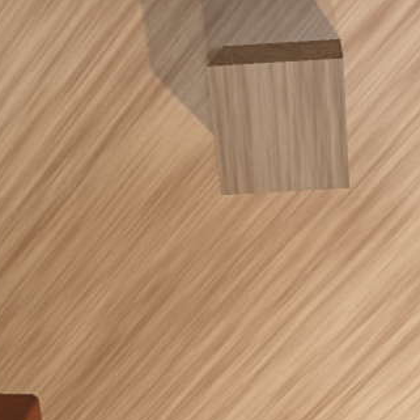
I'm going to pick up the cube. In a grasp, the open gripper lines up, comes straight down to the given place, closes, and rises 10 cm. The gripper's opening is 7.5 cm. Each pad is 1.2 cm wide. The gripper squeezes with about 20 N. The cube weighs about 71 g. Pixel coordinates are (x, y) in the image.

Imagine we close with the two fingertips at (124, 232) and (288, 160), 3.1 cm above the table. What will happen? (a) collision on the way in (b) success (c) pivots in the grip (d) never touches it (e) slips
a
